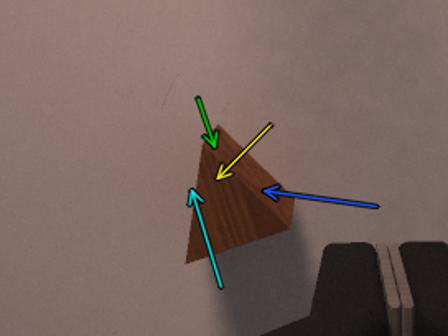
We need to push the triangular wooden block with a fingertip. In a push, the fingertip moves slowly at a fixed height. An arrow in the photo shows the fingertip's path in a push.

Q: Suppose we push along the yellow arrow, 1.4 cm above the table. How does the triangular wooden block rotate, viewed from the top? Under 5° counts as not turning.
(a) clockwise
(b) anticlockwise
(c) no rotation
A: b
